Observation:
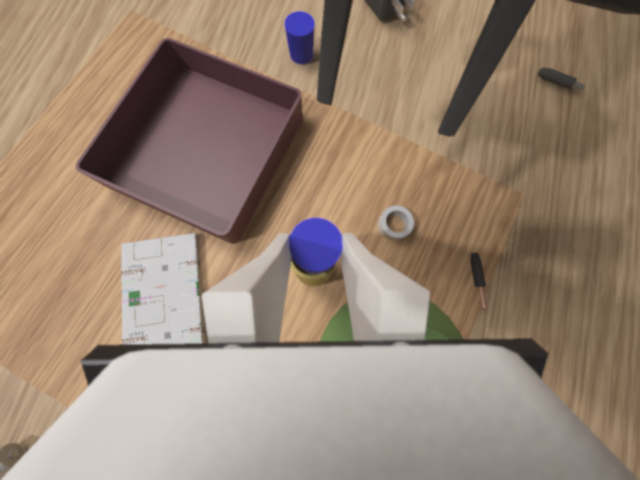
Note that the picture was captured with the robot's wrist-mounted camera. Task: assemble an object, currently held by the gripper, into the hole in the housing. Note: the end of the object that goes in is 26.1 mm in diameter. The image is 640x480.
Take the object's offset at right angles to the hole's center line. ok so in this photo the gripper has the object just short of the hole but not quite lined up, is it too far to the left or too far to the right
too far to the right

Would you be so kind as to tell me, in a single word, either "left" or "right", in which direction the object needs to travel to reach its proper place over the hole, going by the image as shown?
left
